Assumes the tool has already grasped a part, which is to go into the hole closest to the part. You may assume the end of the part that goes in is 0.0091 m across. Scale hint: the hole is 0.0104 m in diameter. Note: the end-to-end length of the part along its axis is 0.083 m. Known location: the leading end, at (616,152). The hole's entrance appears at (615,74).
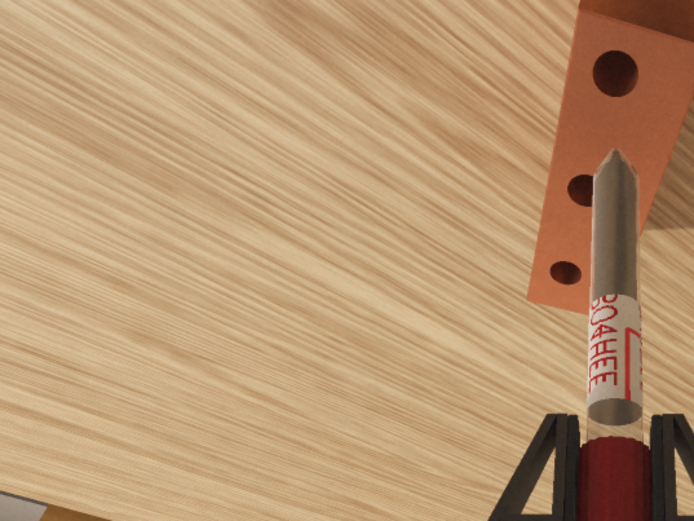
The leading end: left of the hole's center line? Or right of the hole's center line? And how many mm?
right, 2.9 mm
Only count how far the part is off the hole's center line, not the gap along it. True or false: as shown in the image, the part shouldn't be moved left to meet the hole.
False
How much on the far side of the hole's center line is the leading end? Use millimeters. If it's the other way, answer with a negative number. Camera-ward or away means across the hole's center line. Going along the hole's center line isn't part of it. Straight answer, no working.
0.1
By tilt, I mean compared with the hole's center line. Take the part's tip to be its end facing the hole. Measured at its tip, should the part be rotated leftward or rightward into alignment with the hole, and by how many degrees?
Rightward, 6°
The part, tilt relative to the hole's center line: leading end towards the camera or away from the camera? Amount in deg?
towards, 1°
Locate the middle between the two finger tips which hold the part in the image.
(614,424)
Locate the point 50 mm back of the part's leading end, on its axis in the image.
(615,354)
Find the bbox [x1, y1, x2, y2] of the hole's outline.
[592, 50, 638, 97]
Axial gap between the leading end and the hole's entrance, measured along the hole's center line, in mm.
25.7 mm
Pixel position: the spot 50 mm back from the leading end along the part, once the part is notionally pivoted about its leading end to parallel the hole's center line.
(585,346)
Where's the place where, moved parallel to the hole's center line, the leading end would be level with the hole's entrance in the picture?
(628,77)
